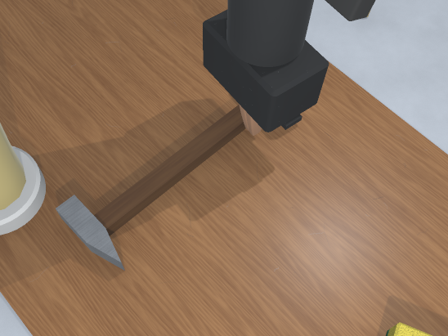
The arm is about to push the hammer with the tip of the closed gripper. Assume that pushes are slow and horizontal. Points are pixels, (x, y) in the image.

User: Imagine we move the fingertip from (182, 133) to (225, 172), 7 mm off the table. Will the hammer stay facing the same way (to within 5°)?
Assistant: No
